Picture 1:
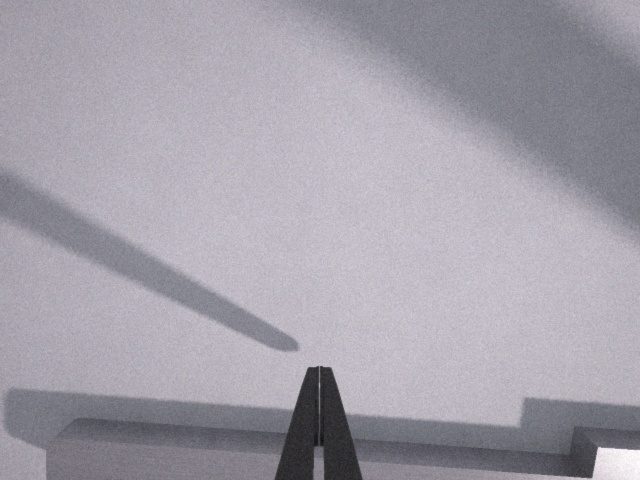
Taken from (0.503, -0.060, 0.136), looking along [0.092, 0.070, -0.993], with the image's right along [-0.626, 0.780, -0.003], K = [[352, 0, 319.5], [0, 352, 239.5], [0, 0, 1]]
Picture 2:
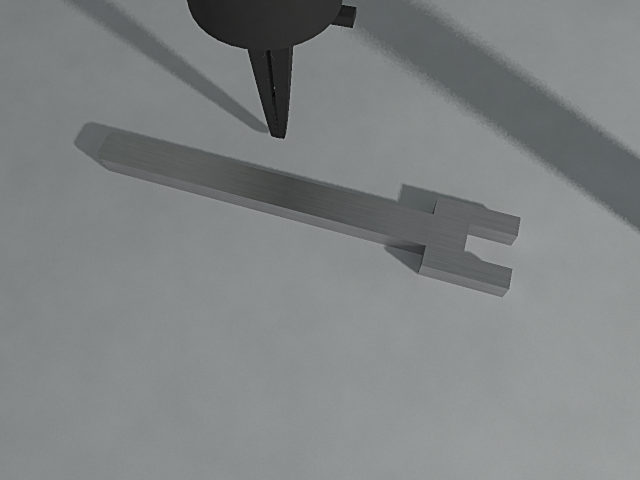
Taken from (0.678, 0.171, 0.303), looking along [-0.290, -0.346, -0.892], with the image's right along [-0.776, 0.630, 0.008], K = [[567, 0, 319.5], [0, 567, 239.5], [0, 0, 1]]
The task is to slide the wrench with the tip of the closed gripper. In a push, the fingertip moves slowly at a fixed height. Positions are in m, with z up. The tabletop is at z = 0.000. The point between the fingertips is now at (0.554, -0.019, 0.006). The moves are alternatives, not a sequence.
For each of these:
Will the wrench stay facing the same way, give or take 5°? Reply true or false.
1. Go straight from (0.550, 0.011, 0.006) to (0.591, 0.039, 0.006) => false
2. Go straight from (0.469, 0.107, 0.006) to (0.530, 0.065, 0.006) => true
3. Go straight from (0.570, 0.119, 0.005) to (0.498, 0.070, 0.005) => false
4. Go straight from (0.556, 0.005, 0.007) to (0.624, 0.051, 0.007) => false
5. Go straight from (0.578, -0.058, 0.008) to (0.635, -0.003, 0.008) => false
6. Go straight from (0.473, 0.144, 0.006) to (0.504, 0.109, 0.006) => true
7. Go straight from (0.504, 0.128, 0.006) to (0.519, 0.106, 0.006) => true
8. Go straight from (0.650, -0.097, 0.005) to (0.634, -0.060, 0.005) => true
